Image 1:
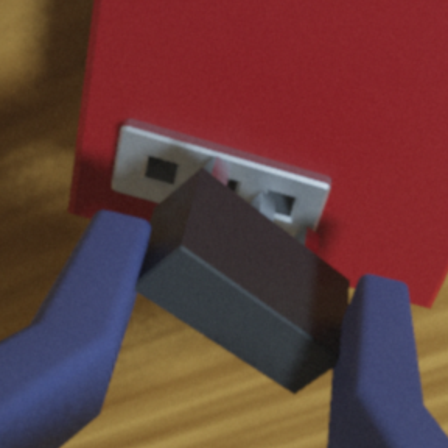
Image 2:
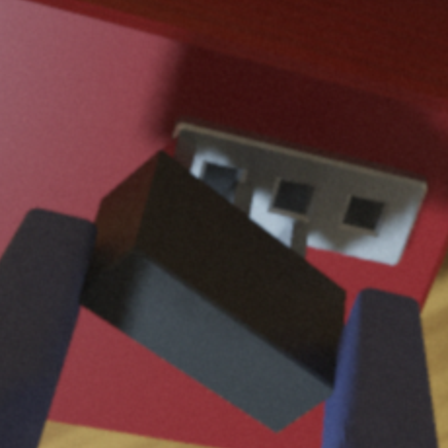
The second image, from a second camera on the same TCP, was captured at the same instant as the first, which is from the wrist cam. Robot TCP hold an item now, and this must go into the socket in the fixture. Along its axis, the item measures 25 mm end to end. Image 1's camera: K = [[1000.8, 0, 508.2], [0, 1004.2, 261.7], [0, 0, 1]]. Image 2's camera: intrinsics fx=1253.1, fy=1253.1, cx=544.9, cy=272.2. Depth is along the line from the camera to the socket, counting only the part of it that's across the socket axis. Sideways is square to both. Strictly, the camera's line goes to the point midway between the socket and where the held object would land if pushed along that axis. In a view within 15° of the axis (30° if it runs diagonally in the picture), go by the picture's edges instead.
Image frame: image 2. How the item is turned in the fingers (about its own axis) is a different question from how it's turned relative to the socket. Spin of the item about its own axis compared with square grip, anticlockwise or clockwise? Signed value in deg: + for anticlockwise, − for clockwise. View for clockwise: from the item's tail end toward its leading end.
-29
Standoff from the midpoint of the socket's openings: 0 mm
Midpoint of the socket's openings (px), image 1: [220, 189]
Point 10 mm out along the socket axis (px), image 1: [204, 239]
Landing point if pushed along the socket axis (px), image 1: [264, 199]

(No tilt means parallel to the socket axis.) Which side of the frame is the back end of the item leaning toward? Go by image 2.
Left

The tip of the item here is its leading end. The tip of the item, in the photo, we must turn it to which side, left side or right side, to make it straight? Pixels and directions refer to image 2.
left
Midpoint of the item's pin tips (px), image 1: [264, 201]
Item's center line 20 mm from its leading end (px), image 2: [216, 314]
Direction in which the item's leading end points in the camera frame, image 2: [-0.08, -0.64, 0.76]
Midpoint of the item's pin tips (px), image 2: [238, 191]
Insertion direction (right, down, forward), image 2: [-0.15, -0.58, 0.80]

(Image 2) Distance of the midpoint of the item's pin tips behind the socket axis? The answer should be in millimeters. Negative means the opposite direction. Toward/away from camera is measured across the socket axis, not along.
-1

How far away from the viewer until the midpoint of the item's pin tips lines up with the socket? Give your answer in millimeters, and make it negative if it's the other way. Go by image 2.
1

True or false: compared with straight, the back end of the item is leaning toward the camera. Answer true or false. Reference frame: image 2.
false

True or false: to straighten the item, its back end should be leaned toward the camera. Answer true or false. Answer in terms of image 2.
true

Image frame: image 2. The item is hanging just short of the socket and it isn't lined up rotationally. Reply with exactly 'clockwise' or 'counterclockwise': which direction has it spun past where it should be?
clockwise

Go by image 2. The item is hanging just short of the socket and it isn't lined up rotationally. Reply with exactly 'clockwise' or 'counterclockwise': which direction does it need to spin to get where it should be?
counterclockwise
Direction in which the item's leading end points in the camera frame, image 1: [-0.08, -0.64, 0.76]
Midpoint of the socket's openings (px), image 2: [293, 199]
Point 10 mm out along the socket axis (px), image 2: [292, 251]
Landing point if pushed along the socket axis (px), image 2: [238, 190]

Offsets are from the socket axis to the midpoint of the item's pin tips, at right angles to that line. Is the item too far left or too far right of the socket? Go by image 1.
right

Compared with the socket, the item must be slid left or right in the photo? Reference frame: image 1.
Left
